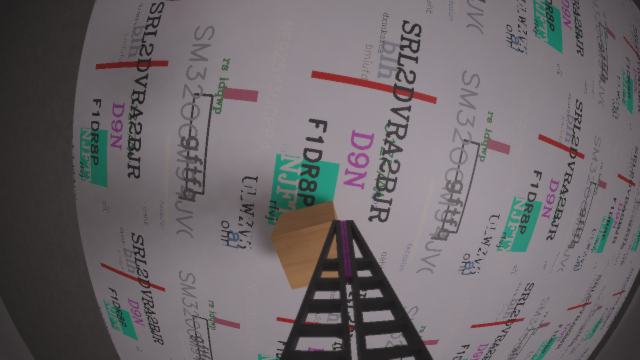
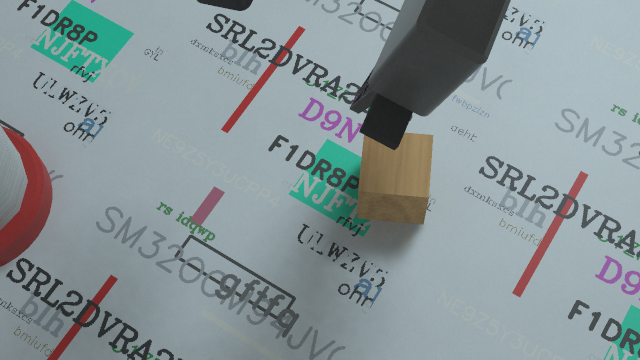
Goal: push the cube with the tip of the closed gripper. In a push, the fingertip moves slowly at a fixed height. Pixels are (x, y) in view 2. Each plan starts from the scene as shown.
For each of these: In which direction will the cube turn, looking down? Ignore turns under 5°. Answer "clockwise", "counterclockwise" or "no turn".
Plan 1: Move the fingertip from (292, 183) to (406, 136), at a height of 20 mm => clockwise
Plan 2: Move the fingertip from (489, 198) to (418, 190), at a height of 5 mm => no turn
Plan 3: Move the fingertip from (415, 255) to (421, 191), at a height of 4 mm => counterclockwise
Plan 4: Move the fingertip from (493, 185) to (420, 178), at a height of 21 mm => no turn
